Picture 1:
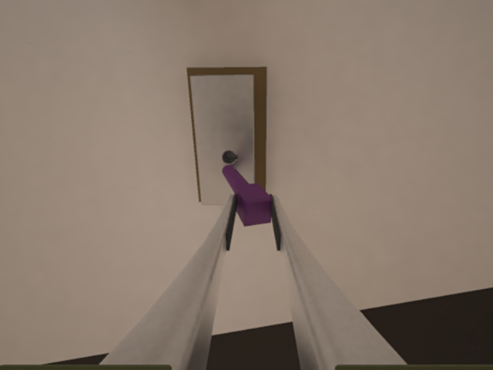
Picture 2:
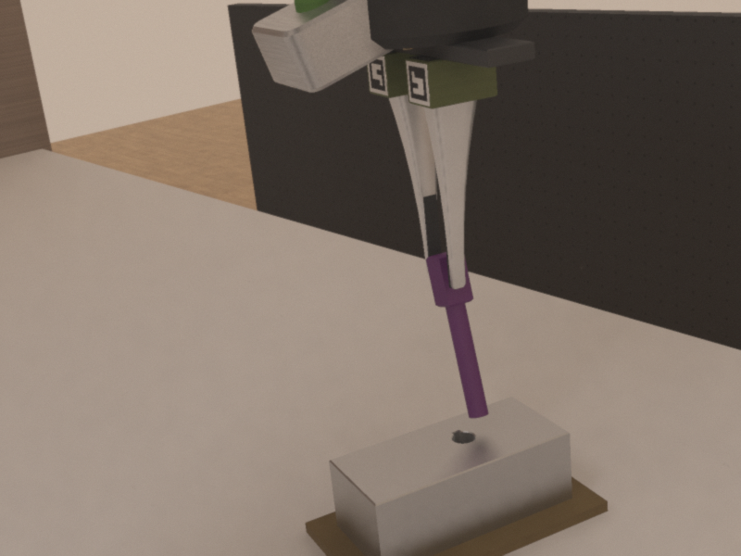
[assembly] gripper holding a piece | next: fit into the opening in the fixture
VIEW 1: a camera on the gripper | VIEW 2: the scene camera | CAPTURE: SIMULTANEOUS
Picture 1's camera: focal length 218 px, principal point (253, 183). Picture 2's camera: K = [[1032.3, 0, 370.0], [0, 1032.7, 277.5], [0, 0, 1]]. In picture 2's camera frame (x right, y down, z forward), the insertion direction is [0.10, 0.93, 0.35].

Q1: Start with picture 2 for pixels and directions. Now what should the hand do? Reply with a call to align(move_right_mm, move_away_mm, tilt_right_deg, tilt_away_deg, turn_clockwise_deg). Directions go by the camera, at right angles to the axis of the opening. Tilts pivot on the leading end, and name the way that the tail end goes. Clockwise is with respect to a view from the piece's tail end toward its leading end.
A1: align(-6.9, -3.9, 8, -15, -1)
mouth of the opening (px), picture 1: (228, 157)
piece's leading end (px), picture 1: (228, 170)
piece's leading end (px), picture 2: (478, 415)
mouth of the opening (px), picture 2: (463, 437)
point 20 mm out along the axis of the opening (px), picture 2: (460, 394)
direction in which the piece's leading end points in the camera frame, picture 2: [0.21, 0.97, 0.08]
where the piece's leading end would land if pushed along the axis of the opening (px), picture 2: (479, 431)
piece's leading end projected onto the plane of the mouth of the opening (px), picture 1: (229, 168)
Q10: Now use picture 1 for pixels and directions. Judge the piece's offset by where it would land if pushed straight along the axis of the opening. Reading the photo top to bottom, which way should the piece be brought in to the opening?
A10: Toward the top
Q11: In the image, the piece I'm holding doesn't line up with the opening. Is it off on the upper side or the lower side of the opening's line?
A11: lower
